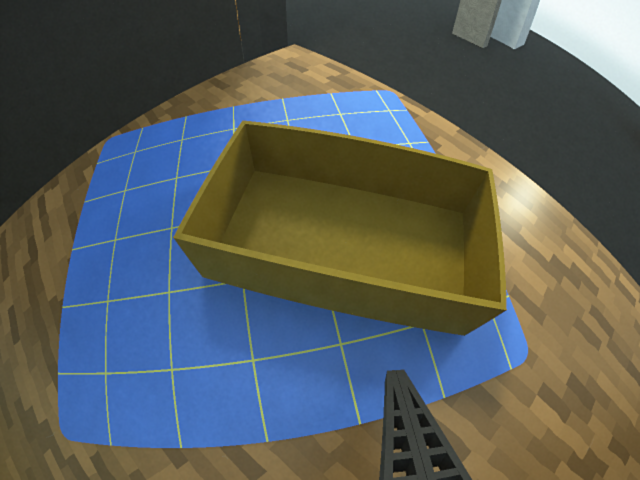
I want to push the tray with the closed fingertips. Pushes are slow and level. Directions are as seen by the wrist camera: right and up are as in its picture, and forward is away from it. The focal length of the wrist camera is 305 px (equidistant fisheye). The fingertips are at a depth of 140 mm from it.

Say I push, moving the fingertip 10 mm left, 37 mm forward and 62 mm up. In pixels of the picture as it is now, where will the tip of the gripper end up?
(366, 251)

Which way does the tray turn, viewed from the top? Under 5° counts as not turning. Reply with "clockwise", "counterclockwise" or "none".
none
